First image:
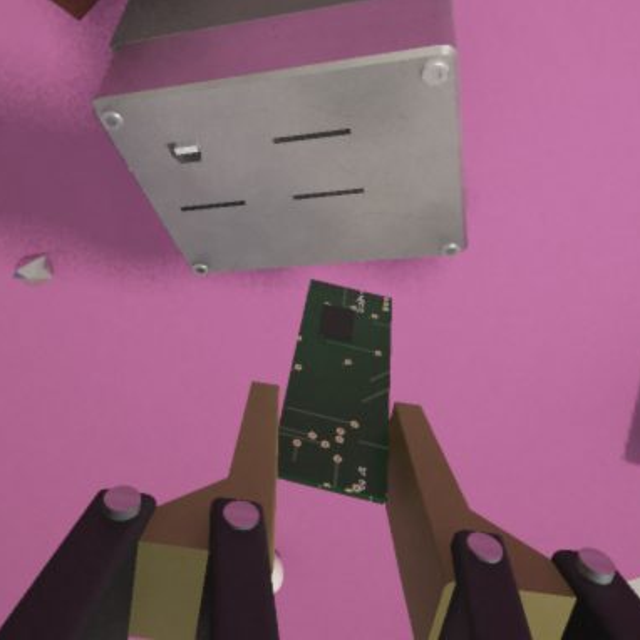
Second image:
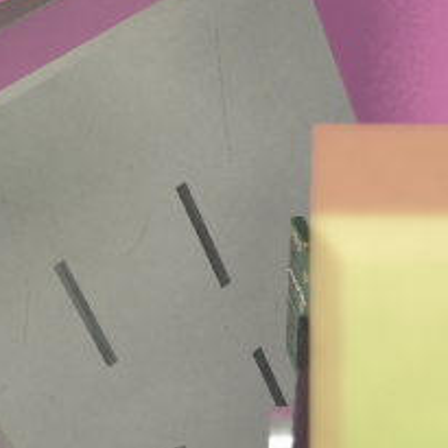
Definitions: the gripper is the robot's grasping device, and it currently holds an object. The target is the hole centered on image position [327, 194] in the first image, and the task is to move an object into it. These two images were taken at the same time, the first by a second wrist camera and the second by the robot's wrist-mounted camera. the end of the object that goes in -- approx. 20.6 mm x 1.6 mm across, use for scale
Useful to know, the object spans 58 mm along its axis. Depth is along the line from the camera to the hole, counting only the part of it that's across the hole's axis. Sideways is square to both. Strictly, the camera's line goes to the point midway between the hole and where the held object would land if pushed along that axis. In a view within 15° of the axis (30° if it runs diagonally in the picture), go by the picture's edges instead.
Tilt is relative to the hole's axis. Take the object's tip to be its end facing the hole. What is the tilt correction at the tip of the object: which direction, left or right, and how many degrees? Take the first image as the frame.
Left, 3.4°
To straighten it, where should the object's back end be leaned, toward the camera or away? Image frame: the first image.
It should be leaned away from the camera.
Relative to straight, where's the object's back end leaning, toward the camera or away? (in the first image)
It's leaning toward the camera.
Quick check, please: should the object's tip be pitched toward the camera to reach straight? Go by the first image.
Yes
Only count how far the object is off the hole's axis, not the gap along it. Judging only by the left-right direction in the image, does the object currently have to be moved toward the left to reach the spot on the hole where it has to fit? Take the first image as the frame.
Yes
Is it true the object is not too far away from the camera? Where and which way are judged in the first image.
Yes
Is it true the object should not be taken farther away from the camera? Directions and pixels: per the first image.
No
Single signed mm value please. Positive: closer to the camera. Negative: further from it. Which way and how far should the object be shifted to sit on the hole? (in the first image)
-4
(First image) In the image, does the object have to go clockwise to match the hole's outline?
No.
